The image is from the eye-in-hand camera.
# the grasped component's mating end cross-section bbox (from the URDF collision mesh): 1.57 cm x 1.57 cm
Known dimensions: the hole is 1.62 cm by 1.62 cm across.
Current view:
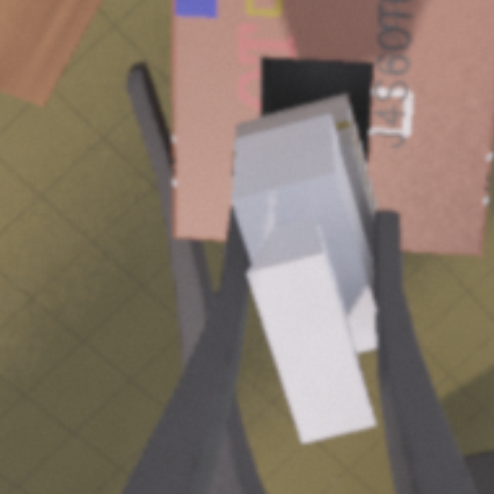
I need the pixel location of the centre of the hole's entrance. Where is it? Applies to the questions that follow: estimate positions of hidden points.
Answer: (315, 110)
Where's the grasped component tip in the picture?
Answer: (306, 158)
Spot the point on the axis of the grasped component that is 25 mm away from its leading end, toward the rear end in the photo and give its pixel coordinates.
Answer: (308, 232)
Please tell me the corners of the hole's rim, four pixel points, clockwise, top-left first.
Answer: (262, 58), (372, 63), (367, 162), (260, 156)
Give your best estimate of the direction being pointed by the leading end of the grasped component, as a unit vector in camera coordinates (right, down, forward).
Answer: [0.00, -0.36, 0.93]
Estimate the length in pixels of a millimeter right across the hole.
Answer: 6.7
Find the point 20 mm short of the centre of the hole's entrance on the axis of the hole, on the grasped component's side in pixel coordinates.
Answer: (307, 172)
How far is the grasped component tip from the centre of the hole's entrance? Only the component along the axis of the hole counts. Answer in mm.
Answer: 17.7 mm
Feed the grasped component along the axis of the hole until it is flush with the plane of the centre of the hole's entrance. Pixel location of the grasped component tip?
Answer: (313, 104)
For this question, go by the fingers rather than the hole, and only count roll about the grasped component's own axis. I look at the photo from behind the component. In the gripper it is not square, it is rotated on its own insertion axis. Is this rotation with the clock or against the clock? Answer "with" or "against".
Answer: against
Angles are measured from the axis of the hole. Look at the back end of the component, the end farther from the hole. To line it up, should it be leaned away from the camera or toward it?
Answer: Away
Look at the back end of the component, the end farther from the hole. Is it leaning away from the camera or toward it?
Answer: Toward it
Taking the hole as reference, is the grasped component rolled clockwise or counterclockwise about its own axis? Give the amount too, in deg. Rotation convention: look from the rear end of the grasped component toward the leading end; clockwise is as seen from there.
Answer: 18° counterclockwise
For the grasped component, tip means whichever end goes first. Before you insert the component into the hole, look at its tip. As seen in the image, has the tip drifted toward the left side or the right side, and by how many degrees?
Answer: The left side, 4 degrees
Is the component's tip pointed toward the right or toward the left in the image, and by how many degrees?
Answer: Toward the left, 4°
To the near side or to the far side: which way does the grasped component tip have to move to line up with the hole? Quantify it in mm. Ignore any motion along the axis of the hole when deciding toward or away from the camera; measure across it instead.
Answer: 1.0 mm to the far side
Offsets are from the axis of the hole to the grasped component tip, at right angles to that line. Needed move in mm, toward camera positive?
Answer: -1.0 mm
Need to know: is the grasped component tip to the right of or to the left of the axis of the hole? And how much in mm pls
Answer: 0.4 mm left
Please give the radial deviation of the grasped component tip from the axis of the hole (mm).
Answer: 1.1
